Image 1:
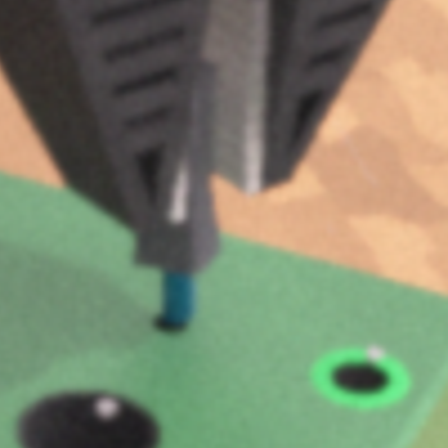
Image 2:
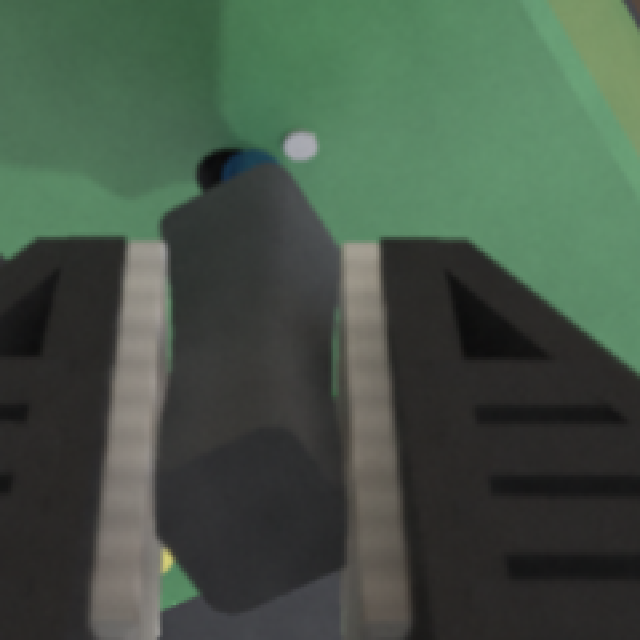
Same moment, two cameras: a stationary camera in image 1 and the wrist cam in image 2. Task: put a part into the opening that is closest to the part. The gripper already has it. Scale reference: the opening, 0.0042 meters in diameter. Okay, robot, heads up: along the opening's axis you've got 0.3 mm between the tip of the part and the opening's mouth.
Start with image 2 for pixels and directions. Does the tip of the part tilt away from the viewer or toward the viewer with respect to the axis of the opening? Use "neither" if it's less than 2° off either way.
Away
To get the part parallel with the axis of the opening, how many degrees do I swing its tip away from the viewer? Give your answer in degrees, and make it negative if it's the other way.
-7
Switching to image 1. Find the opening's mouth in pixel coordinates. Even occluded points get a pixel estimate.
(169, 324)
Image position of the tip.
(178, 316)
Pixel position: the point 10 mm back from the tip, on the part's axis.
(176, 238)
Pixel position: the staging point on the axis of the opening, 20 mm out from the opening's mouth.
(180, 175)
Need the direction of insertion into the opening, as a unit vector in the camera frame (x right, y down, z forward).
[-0.07, 0.91, 0.41]
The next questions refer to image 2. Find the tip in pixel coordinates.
(253, 175)
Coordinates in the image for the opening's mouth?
(230, 175)
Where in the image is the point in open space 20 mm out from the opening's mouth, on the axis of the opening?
(223, 412)
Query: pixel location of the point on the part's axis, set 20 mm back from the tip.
(252, 374)
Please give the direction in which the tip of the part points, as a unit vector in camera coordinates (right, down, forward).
[-0.02, -0.41, 0.91]
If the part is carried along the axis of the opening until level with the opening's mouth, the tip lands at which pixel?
(253, 171)
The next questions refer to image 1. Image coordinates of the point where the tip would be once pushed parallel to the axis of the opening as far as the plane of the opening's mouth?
(178, 318)
